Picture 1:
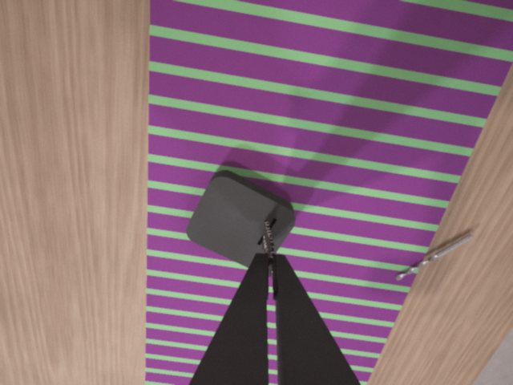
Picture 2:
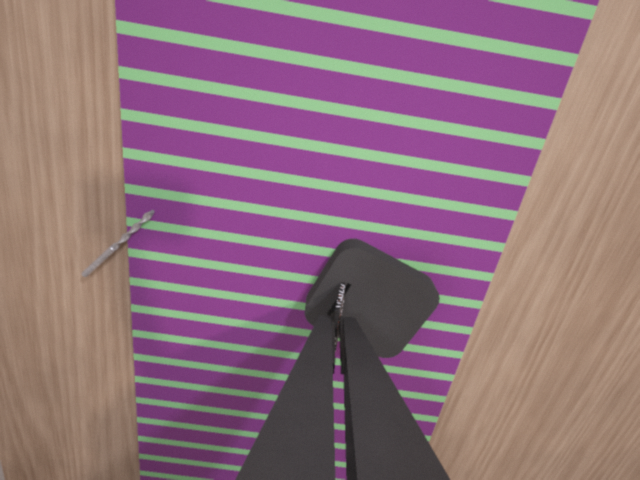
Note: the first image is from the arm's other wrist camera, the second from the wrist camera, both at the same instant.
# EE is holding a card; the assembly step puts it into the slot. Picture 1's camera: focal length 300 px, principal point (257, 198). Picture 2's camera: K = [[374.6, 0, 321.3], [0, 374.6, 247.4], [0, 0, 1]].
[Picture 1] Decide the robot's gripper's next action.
Swing the card's tail end 7° left and 3° towards the camera, pivoting on its leading end. Turn it 26° clockwise, as seen from its tail end. Shift the card 1.7 mm right and 0.6 mm towards the camera. Then guide it straight in.
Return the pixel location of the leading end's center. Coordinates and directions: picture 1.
(264, 234)
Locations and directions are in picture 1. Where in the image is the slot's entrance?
(266, 232)
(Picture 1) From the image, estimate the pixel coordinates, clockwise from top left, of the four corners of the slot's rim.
(273, 218), (276, 219), (260, 245), (257, 244)
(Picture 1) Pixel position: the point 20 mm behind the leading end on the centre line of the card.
(268, 250)
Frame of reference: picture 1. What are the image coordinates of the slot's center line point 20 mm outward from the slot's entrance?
(267, 247)
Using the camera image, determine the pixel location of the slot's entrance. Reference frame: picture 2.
(338, 299)
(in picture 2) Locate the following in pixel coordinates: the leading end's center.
(341, 300)
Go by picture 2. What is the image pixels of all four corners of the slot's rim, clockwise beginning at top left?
(347, 283), (351, 285), (330, 316), (326, 314)
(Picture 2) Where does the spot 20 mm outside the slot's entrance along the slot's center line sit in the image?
(339, 319)
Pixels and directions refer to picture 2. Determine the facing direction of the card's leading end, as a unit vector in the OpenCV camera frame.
[0.15, -0.35, 0.92]
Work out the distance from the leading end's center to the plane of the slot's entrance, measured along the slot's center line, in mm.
1.9
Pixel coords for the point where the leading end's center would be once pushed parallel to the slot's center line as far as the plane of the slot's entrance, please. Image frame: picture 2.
(341, 299)
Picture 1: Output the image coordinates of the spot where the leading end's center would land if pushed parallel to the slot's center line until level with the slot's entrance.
(264, 232)
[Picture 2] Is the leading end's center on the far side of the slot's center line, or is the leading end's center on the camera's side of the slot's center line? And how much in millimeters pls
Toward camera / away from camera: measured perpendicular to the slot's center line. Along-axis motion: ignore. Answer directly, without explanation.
0.5 mm to the camera's side
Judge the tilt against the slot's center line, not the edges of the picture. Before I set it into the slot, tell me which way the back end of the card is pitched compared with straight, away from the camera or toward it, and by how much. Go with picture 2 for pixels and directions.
Toward the camera by 3°
